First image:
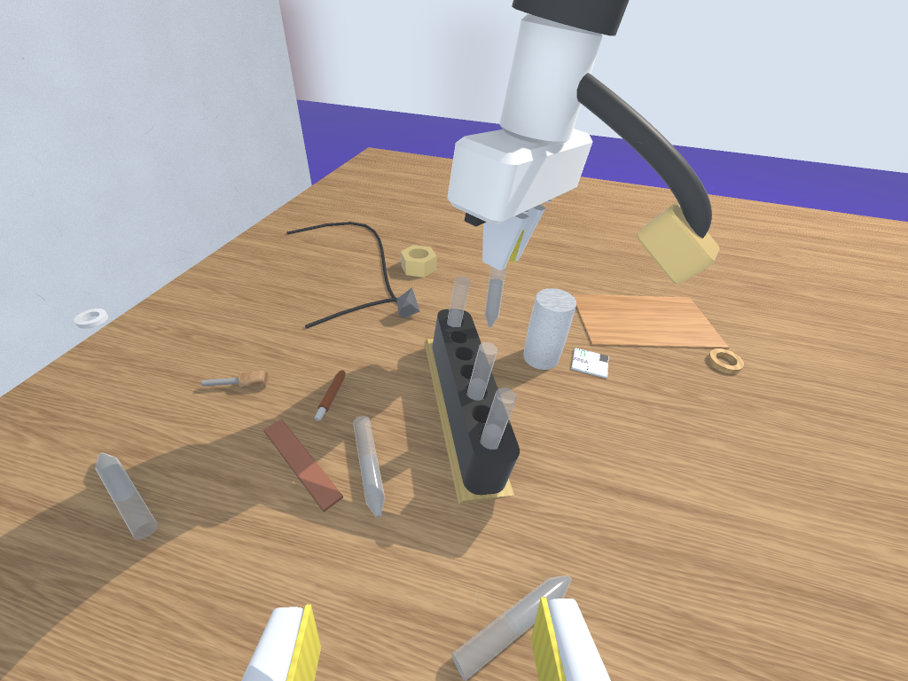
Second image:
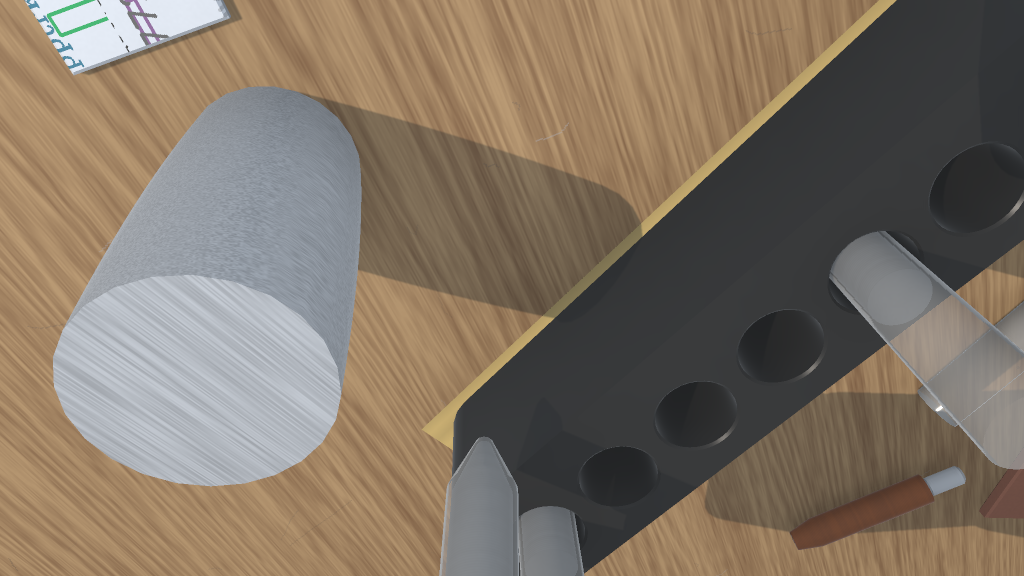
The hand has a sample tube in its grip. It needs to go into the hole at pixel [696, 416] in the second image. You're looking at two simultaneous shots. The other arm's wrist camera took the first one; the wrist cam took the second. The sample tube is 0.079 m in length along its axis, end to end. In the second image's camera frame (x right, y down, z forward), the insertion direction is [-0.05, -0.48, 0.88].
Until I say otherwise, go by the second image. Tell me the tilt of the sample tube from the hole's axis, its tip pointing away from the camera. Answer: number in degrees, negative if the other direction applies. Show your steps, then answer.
If it were straight, the sample tube would be seen about 40° from end-on
It's seen about 48° from end-on
Its rear end leans 48 - 40 = 8° farther from the camera, so its tip points closer to the camera
=> -8
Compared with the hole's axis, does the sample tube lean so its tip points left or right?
Right
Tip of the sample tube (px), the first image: (490, 326)
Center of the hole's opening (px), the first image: (464, 353)
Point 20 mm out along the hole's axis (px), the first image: (468, 334)
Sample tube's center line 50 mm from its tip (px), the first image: (497, 274)
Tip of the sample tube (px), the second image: (484, 442)
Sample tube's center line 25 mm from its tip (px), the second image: (479, 559)
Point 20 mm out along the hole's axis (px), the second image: (726, 489)
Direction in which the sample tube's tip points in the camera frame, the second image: [0.00, -0.60, 0.80]
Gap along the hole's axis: 3.8 mm
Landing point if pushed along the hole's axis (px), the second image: (484, 429)
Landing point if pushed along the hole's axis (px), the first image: (489, 330)
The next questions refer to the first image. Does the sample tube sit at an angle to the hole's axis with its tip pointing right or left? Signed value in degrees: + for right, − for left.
6
